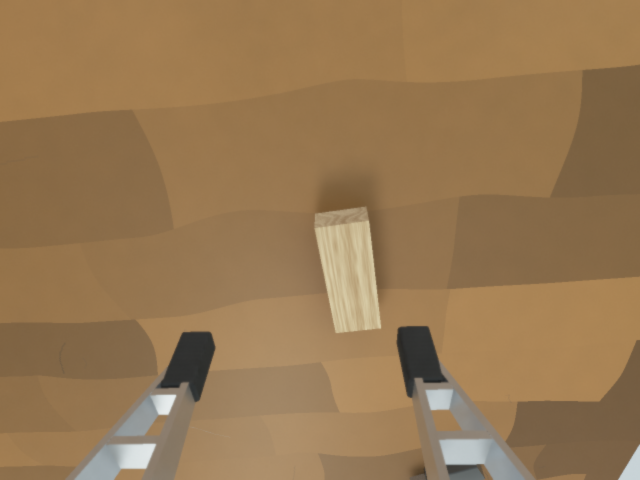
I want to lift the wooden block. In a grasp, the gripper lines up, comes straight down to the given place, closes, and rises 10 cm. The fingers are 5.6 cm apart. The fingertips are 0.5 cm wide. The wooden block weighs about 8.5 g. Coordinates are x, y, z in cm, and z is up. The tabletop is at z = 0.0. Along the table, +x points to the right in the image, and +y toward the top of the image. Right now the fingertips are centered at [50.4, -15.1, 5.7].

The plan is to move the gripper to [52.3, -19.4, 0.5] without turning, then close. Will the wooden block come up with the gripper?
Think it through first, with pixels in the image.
Open fingertips: [292, 320] and [410, 317]
Their height above the table: 0.5 cm
Way in: clear.
The fingers overlap it by 0.7 cm from their tips.
Width at the pads: 2.0 cm
Once gripped, the pads press on it head-on.
Weight: about 8.5 g
Center of mass: [350, 274], 2.8 cm horizontally from the middle of where it's gripped
The pads can hold that.
Answer: Yes.
